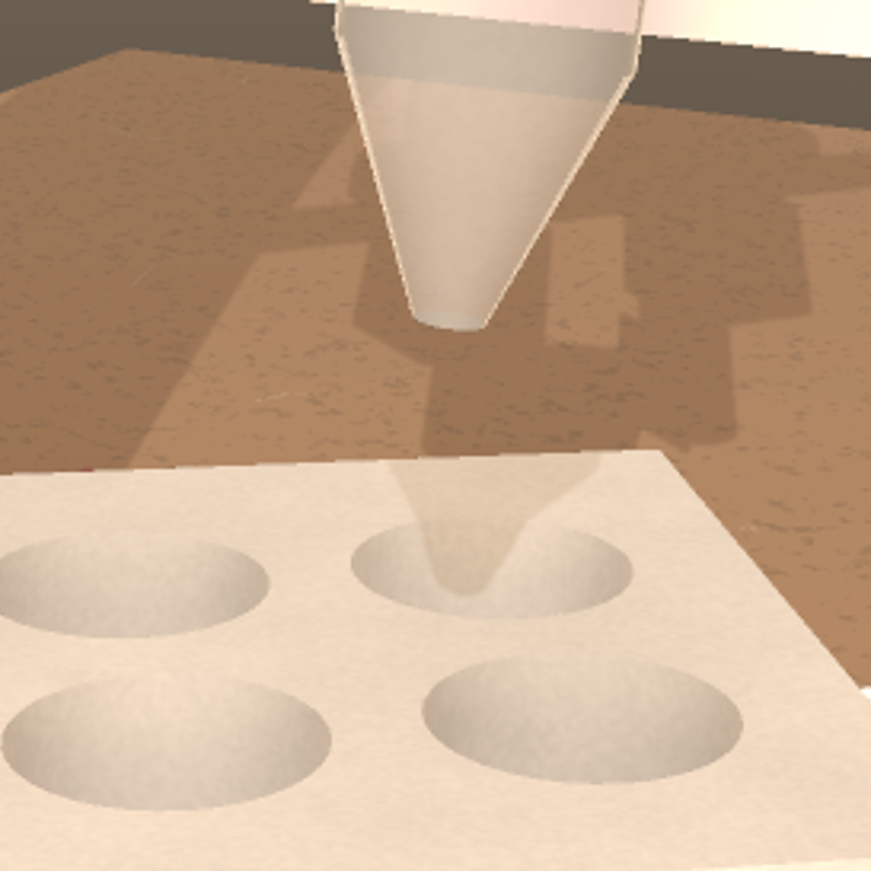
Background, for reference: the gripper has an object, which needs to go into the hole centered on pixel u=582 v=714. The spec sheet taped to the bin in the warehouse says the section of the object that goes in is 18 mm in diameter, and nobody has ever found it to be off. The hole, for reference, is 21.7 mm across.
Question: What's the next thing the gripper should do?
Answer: Tilt the object's top 5.7° left and 3.2° toward the camera, pivoting on its tip. Shift the object 0.010 m right and 0.003 m away from the camera. Then slide it straight in.
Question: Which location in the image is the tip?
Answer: (448, 320)
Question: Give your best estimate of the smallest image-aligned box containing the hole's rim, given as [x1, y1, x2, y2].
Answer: [422, 652, 742, 784]
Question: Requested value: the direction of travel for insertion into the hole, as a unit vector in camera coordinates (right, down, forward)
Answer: [-0.02, 0.88, 0.48]
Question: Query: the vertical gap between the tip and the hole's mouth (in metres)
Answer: 0.028 m
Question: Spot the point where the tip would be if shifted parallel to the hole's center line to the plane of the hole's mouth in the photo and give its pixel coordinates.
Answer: (435, 729)
